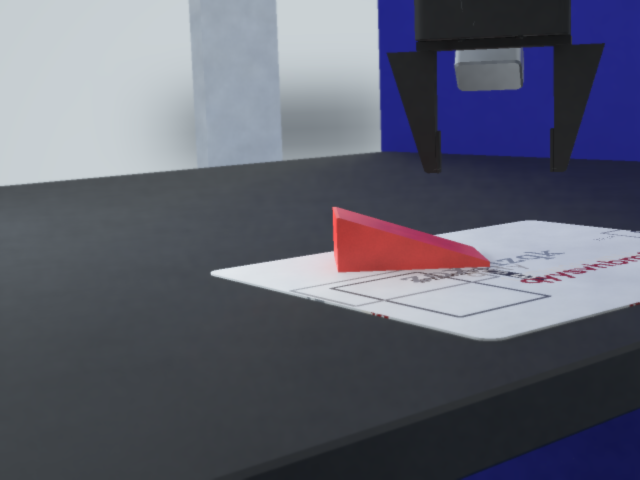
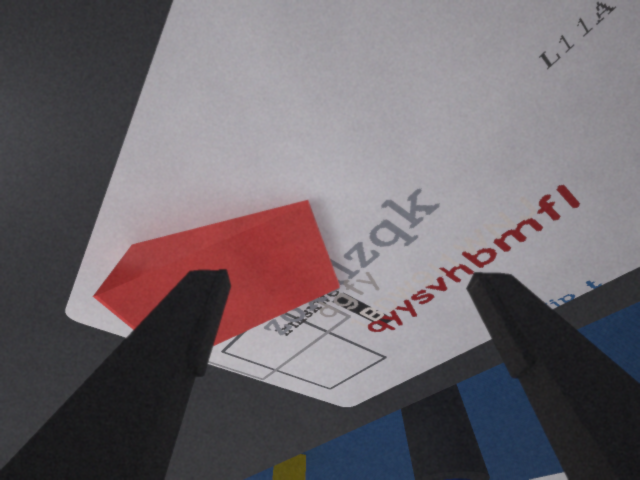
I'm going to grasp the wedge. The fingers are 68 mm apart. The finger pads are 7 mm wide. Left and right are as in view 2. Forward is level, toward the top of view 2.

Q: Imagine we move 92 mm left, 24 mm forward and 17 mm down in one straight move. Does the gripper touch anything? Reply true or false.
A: false
